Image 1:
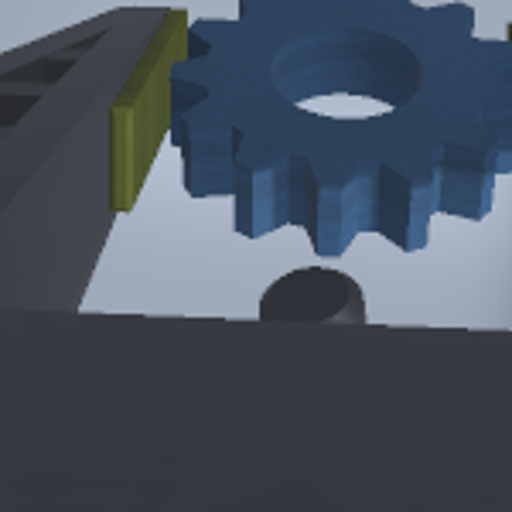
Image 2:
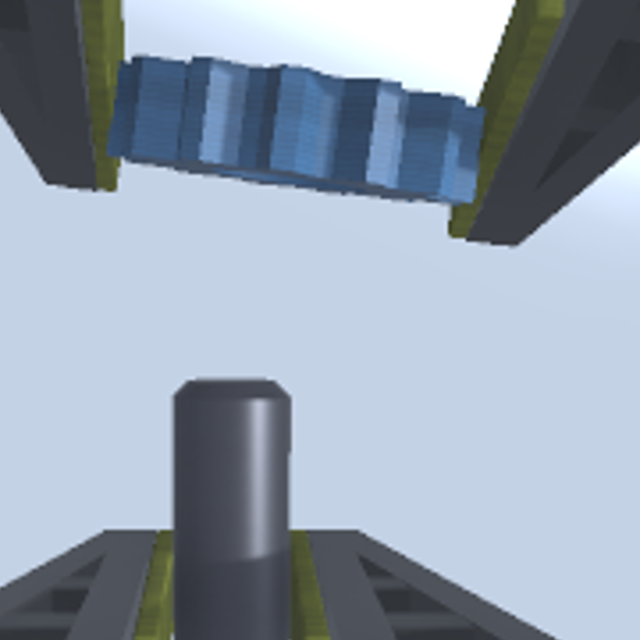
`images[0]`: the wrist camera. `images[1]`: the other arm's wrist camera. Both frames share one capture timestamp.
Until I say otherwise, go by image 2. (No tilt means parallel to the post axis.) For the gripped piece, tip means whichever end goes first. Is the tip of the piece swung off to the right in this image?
No.

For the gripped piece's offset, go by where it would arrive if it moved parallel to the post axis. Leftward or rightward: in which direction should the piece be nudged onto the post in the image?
Leftward

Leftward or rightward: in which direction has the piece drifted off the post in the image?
Rightward

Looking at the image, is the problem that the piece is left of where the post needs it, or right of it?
It's right of it.

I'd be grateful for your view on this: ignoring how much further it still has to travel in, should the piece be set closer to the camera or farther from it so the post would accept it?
closer

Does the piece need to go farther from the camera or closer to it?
Closer to the camera, by 2.1 mm.

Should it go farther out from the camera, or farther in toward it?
Farther in toward the camera, 2.1 mm.
